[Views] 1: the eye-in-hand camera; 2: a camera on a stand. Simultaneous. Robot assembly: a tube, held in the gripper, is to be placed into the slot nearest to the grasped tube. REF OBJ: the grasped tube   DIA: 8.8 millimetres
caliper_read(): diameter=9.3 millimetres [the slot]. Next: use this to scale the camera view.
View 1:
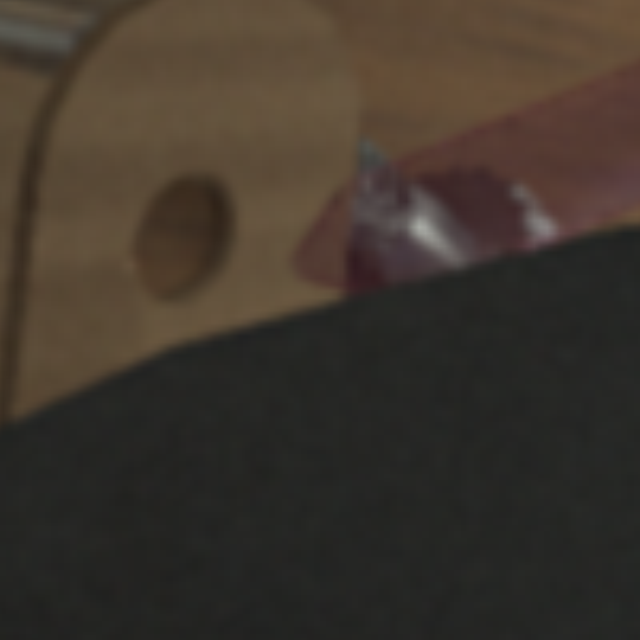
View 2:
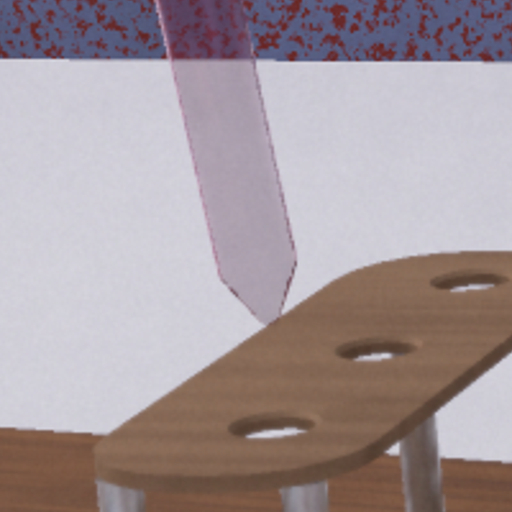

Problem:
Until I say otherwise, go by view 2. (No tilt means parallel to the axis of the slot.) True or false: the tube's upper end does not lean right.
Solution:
true

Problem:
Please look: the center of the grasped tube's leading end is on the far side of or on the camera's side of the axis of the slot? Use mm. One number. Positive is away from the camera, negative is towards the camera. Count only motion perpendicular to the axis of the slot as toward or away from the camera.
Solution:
-1

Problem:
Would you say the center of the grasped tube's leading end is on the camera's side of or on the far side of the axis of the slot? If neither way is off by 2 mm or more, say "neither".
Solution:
neither

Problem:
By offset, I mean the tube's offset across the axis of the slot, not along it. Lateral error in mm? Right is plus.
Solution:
1 mm

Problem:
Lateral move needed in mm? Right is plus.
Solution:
-1 mm

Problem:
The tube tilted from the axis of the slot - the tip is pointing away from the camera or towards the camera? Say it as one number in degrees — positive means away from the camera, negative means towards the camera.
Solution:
+27

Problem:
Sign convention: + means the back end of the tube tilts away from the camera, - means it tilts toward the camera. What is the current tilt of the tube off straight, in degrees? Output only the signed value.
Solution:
-27
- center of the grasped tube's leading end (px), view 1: (302, 265)
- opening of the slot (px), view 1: (186, 239)
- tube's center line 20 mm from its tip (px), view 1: (495, 190)
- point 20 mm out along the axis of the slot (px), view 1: (394, 294)
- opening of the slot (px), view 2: (274, 424)
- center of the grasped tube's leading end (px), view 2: (269, 318)
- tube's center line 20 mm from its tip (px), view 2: (239, 181)
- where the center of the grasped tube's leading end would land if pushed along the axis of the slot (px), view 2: (280, 425)
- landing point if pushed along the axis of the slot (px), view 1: (176, 232)

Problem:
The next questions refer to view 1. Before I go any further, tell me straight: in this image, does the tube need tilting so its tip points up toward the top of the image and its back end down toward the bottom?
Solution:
Yes

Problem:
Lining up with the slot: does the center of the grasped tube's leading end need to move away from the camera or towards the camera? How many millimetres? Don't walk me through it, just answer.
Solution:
1 mm away
